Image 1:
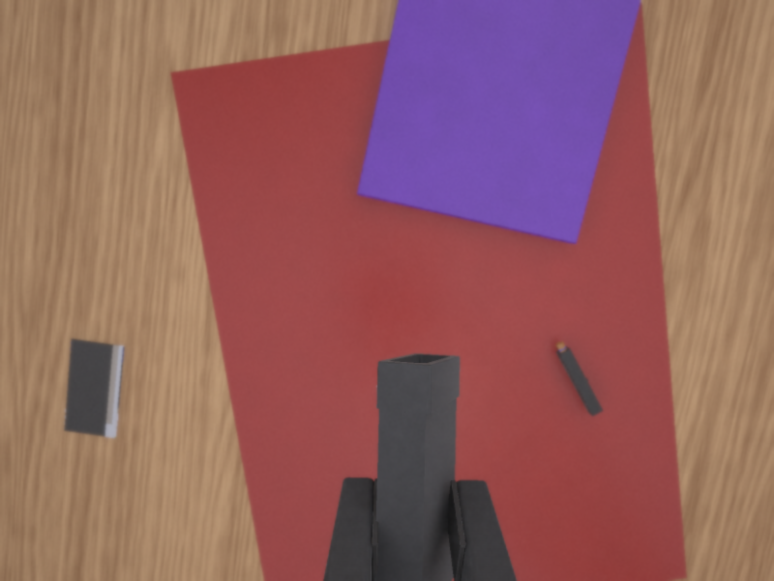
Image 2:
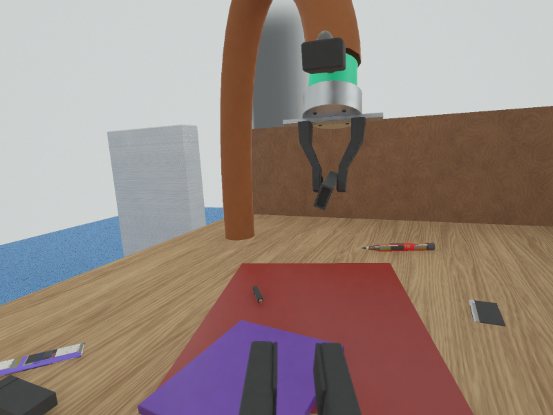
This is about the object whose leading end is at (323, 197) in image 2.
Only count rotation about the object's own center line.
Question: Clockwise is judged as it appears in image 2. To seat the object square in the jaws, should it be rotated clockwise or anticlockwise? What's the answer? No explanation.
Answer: Anticlockwise
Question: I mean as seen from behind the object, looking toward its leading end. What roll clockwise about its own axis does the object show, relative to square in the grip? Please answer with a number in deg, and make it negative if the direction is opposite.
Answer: -24
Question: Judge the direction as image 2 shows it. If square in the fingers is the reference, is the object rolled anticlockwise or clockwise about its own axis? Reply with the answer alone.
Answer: Clockwise
